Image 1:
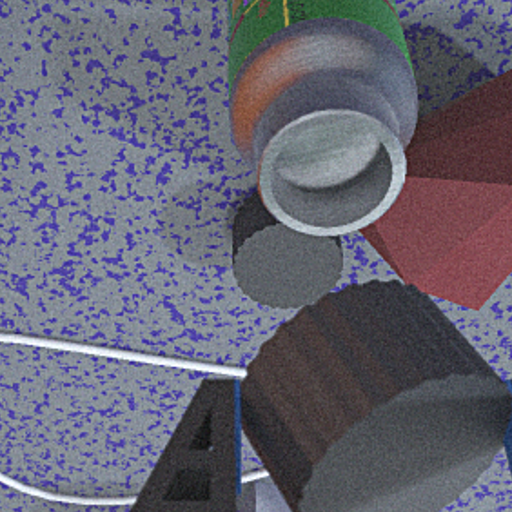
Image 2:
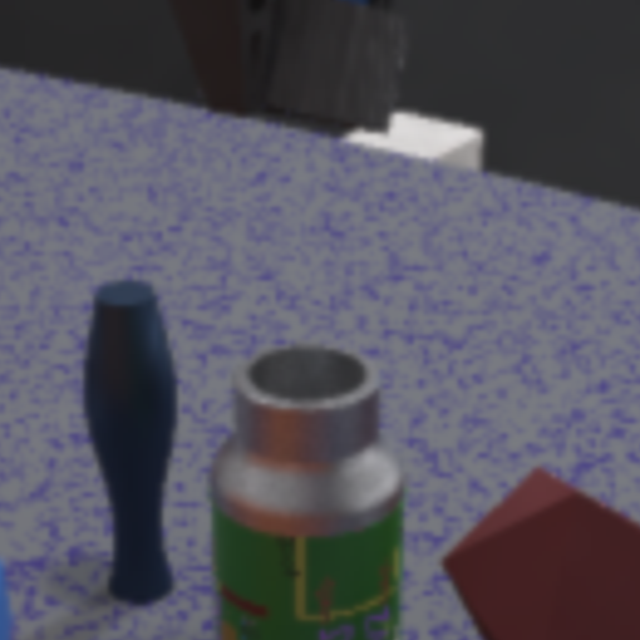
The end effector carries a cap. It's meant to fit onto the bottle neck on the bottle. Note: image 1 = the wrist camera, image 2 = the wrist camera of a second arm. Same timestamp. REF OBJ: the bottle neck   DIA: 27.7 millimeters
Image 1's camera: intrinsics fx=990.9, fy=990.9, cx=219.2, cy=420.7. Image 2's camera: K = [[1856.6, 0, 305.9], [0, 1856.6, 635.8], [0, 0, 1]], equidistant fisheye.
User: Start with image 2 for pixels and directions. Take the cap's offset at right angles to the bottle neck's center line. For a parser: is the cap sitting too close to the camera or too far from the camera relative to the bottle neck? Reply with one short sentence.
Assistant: It is too close to the camera.

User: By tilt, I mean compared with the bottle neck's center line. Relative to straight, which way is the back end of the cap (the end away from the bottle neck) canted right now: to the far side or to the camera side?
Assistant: Far side

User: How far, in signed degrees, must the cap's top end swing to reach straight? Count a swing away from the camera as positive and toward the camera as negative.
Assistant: -21.0°

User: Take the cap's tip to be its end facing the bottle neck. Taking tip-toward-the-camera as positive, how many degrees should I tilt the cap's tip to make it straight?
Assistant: -21.0 degrees

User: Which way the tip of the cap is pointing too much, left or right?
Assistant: It points too much to the left.

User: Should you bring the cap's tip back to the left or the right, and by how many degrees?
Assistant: The right, 12.0°

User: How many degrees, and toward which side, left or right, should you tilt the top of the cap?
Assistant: 12.0 degrees, left

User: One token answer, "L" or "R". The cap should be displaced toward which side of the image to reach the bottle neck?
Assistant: R
